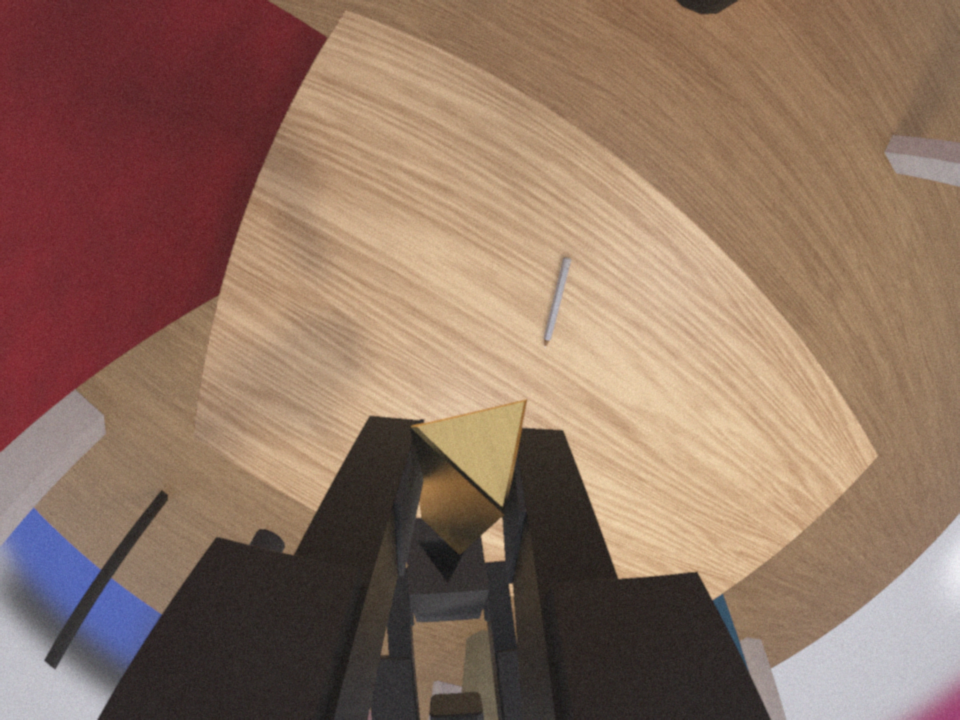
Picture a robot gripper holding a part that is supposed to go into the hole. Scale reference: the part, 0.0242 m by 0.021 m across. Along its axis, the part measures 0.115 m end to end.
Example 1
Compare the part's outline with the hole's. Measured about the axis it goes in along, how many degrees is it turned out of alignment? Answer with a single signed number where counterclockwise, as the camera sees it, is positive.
+12 degrees
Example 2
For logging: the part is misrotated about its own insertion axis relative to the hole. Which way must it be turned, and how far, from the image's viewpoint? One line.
clockwise 12 degrees
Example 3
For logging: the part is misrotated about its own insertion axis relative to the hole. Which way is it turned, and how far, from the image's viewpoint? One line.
counterclockwise 12 degrees
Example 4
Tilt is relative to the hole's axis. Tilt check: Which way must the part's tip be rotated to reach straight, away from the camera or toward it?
The tip must be rotated 19° toward the camera.
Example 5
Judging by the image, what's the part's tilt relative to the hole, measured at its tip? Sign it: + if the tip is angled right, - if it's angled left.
-2°
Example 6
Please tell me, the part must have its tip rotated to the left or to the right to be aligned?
To the right.
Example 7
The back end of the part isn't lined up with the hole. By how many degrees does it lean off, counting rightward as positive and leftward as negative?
+2°
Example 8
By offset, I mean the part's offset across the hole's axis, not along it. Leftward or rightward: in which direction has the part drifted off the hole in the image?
Rightward
